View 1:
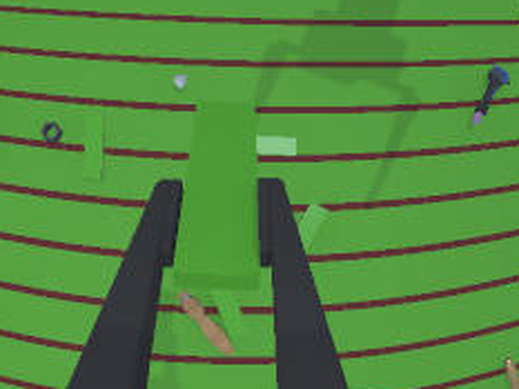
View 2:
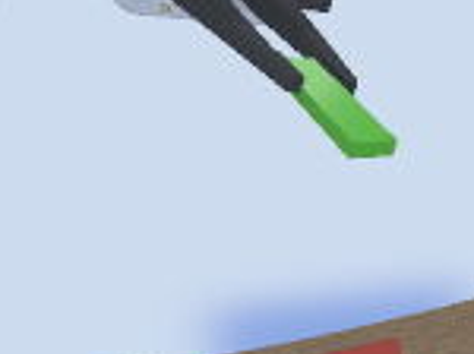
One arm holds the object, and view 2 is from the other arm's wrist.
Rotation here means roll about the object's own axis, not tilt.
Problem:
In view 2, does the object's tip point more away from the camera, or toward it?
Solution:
Toward

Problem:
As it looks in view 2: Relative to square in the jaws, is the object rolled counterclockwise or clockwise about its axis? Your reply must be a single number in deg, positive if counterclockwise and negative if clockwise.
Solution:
+5
